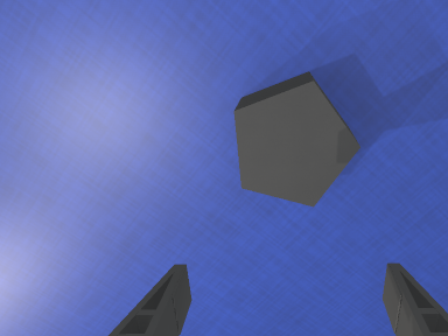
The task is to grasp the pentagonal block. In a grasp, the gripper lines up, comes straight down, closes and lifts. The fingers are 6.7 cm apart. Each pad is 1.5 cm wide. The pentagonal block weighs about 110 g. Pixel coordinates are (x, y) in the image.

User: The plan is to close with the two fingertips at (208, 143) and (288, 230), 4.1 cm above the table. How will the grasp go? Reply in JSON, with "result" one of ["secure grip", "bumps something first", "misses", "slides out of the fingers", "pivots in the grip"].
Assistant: {"result": "misses"}
